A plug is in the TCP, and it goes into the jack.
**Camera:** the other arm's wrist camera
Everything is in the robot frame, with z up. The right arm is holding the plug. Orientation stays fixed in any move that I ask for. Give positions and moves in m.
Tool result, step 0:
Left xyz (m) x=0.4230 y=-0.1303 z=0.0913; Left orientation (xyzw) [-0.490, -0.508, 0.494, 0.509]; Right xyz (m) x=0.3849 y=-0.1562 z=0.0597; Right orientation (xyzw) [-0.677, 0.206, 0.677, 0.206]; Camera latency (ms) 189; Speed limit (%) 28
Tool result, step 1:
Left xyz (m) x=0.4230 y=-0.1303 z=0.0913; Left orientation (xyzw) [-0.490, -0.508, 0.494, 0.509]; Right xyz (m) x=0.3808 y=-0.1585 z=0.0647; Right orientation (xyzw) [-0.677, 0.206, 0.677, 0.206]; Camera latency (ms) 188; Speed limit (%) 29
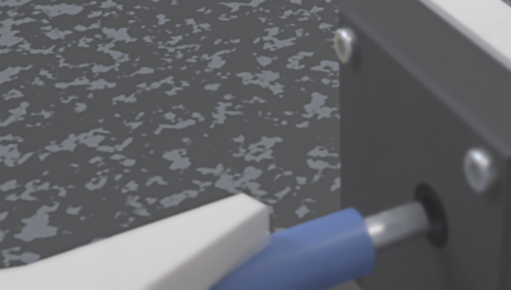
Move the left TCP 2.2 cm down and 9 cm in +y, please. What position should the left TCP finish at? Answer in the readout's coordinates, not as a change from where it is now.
x=0.4230 y=-0.0403 z=0.0693

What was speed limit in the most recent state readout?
29%
